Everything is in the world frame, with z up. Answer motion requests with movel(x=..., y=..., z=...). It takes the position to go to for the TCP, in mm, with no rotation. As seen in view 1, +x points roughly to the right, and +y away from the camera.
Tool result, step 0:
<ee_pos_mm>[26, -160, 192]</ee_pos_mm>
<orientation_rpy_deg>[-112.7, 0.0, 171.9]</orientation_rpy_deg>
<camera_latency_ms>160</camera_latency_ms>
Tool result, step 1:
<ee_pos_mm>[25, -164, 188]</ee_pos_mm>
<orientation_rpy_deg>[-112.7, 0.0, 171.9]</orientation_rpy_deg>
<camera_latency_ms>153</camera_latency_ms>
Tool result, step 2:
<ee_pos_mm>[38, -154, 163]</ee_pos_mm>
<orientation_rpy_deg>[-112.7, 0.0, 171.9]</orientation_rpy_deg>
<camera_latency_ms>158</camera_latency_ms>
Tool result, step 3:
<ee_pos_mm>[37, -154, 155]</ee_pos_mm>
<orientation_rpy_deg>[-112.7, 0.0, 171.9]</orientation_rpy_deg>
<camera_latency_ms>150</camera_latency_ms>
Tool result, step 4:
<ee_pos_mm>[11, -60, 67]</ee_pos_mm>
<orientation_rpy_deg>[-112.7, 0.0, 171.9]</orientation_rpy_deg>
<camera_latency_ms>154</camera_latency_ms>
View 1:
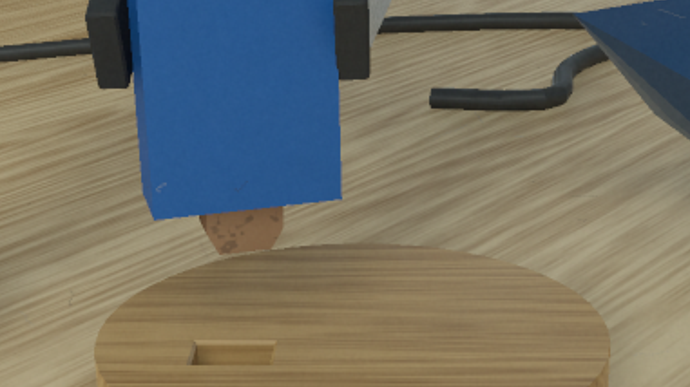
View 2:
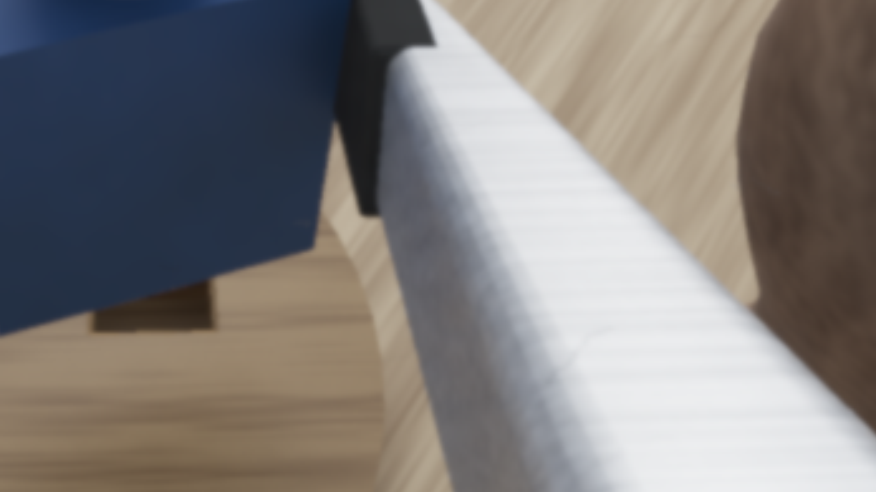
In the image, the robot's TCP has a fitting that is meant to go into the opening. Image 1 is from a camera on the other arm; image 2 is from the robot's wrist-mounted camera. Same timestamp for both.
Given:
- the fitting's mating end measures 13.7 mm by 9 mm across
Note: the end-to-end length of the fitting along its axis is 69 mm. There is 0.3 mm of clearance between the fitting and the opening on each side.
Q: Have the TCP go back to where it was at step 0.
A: movel(x=26, y=-160, z=192)
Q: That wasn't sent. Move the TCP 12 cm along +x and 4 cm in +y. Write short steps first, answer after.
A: Now at [11, -60, 67]
Move by [120, 40, 0]
x: 11 + 120 = 131
y: -60 + 40 = -20
z: 67 + 0 = 67
Final answer: movel(x=131, y=-20, z=67)
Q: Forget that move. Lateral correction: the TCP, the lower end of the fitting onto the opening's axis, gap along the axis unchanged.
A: movel(x=8, y=-67, z=67)
